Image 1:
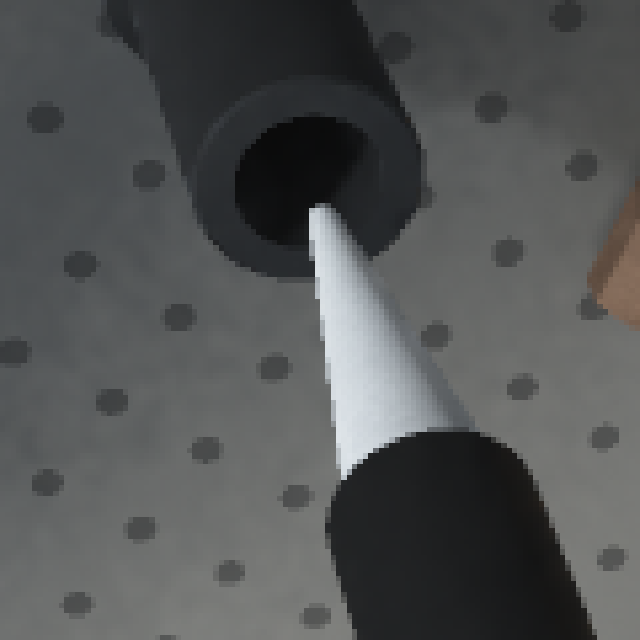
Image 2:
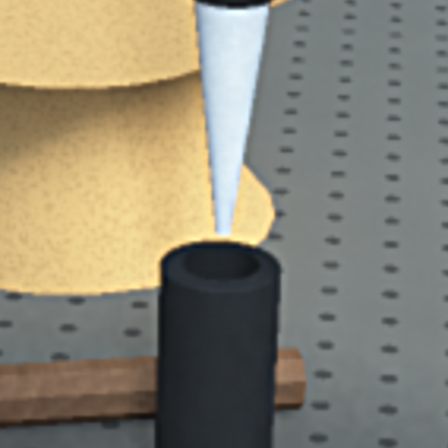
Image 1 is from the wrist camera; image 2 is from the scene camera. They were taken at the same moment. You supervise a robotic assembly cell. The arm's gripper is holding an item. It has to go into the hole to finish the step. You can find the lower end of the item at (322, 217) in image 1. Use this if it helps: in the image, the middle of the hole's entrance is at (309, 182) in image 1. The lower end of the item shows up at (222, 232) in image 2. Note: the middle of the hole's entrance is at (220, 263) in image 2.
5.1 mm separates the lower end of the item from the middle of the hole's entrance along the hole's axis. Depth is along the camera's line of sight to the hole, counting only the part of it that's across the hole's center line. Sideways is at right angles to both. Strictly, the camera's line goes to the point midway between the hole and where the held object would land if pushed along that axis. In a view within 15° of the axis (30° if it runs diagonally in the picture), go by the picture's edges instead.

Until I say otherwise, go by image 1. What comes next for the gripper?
It's lined up and straight, so push it straight in.
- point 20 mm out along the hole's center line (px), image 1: (363, 325)
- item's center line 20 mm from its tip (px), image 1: (378, 367)
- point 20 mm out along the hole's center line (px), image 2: (225, 136)
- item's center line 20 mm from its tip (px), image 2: (227, 103)
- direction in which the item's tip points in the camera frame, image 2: [-0.06, 0.89, 0.46]
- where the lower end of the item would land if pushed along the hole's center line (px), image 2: (221, 263)
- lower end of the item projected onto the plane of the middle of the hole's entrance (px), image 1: (309, 184)
